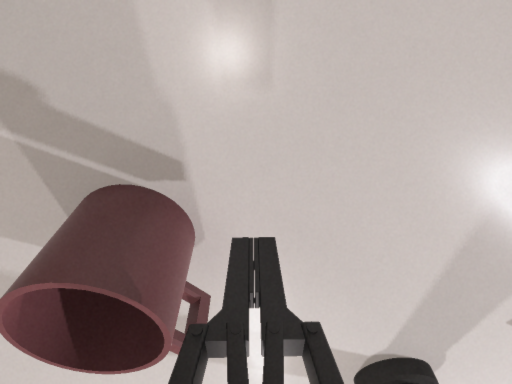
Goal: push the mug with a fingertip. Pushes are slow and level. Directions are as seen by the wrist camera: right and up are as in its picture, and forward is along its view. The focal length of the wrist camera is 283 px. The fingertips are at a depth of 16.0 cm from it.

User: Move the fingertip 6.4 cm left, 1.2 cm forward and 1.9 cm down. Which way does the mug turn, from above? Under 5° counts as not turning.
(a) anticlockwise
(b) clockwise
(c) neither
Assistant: c

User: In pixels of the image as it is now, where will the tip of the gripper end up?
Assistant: [148, 273]

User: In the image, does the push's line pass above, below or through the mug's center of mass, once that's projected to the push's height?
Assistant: Through it
